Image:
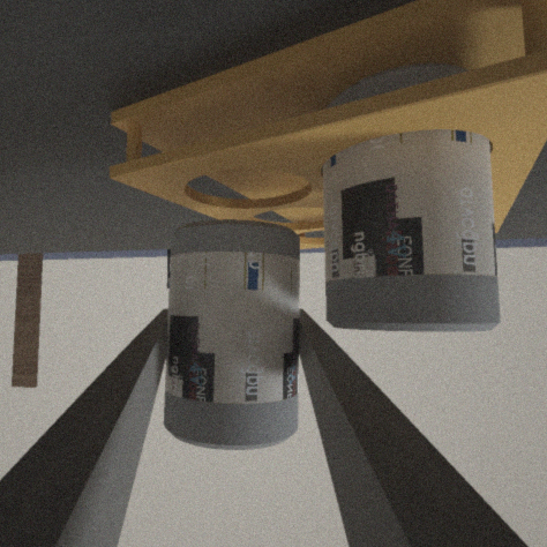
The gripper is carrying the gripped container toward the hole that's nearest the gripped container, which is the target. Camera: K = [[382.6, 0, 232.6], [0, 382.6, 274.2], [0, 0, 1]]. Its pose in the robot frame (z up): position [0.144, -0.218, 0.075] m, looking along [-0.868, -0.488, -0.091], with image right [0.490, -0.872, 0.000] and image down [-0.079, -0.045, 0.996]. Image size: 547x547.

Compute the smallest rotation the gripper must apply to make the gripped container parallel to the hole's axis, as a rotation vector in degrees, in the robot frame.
[1, 1, 0]

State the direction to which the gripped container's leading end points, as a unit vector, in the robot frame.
[0.01, -0.02, -1.00]

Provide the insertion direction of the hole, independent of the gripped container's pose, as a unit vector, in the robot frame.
[0.00, 0.00, -1.00]

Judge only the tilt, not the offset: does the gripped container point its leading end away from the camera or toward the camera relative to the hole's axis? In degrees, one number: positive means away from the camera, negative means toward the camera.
0

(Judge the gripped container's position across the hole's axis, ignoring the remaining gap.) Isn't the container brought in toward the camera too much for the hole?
Yes

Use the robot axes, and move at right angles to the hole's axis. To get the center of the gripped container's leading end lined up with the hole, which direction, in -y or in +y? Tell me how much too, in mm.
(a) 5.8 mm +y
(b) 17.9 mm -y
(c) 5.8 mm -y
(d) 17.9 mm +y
c

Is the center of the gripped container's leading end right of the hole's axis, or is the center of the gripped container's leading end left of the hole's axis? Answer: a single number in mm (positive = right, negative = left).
-4.4

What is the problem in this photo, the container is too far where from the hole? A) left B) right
A

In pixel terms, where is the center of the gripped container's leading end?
(235, 233)

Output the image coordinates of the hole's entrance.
(247, 192)

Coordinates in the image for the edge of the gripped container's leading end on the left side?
(178, 231)

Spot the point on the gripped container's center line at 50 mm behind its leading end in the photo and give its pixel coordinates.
(232, 374)

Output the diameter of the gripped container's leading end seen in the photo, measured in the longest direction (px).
117 px

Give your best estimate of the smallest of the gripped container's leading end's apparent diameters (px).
23 px

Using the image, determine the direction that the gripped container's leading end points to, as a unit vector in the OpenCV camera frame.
[0.03, -1.00, 0.09]

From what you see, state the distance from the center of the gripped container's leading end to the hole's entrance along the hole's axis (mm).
16.2 mm

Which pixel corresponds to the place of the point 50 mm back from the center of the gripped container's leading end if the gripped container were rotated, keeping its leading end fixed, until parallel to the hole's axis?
(235, 375)

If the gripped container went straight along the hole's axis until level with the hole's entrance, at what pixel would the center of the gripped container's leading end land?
(235, 188)

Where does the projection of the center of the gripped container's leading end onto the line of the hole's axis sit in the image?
(247, 235)
